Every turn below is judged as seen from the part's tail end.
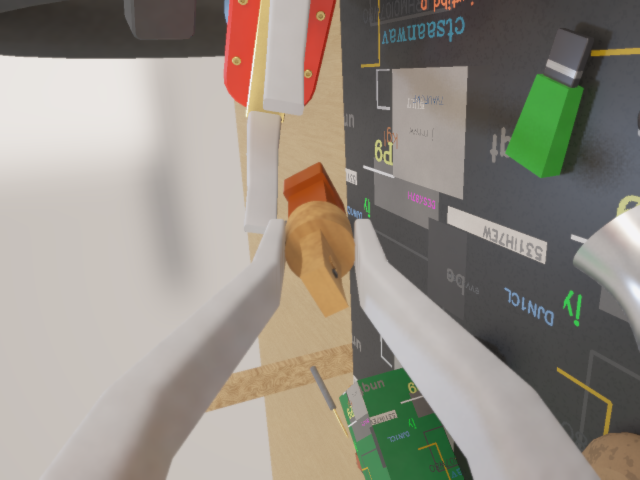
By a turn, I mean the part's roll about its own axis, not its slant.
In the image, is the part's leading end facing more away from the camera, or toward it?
Away
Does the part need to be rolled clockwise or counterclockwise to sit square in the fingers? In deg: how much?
27.5 deg clockwise
